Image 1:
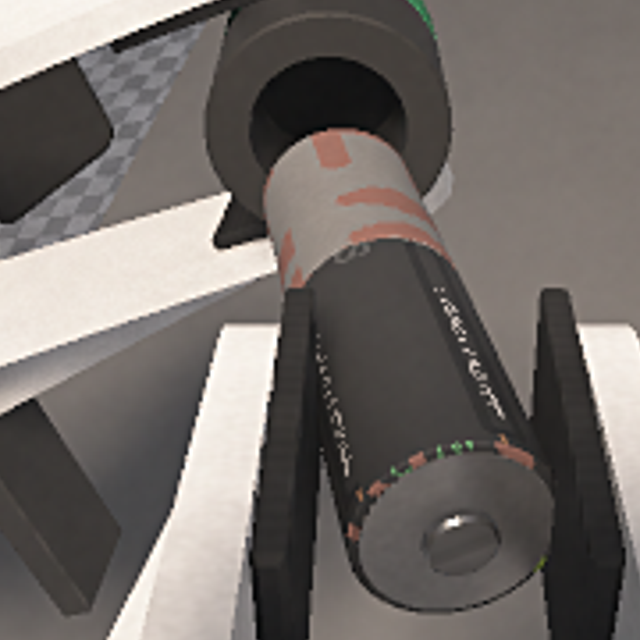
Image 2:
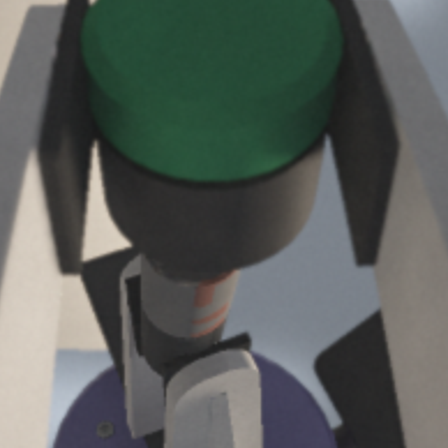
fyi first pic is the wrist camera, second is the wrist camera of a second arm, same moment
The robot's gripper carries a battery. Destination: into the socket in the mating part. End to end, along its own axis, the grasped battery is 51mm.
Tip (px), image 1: (337,196)
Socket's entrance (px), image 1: (328,130)
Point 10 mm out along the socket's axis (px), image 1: (327,170)
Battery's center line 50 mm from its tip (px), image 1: (458,536)
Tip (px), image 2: (194,236)
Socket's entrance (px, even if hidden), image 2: (209,182)
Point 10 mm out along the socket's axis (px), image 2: (208,227)
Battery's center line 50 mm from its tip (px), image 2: (179,345)
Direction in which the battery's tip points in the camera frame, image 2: [0.04, -0.58, -0.81]
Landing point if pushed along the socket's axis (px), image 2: (193,181)
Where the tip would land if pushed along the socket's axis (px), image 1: (337,145)

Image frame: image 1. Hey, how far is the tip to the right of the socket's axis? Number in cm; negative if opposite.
+0.10

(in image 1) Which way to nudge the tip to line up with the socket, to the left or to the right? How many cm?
Left, 0.10 cm

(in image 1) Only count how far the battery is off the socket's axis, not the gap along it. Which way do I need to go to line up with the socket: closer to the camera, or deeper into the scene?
Closer to the camera.

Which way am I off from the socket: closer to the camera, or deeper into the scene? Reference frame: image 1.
Deeper into the scene.

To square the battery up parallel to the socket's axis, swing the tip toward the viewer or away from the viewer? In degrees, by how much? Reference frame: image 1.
0°

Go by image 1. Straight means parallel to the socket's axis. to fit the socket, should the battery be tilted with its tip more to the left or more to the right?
right

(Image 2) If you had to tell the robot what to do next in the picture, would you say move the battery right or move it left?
I'd say move it right.
